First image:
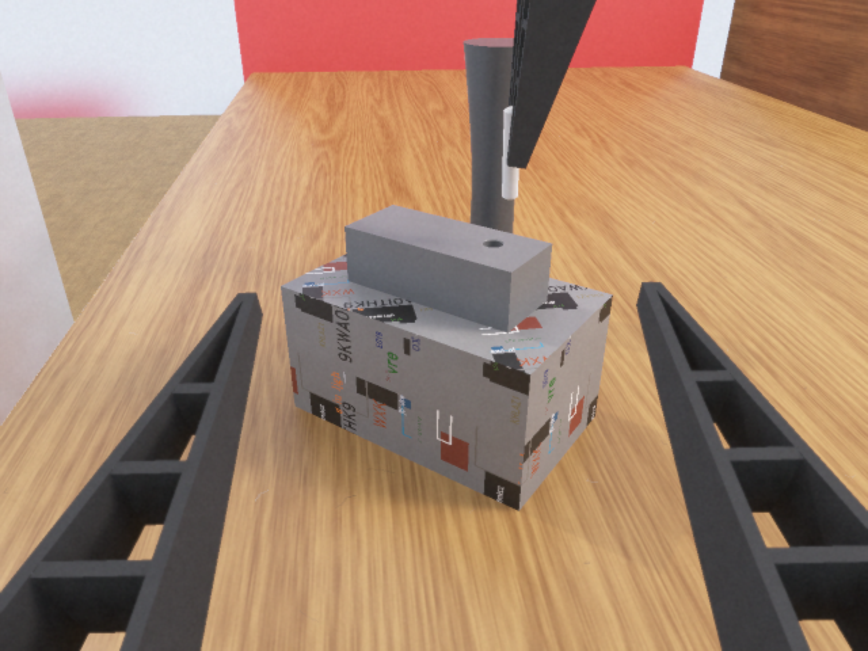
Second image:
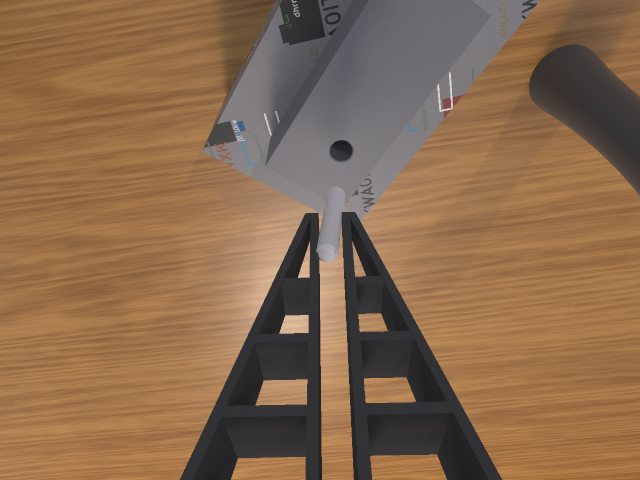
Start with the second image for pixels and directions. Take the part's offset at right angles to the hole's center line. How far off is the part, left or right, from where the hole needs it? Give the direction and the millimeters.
2.1 mm left
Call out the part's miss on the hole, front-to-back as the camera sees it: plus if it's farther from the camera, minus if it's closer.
+4.2 mm
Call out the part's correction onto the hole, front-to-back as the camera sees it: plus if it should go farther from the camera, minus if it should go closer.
-4.2 mm
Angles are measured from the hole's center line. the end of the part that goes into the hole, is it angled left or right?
right
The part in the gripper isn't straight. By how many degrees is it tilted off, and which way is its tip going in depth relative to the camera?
2°, tip away from the camera
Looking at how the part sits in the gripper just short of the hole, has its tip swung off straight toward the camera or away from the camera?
Its tip has swung 2° away from the camera.
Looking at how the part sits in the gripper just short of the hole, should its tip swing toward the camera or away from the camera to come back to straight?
Its tip should swing 2° toward the camera.
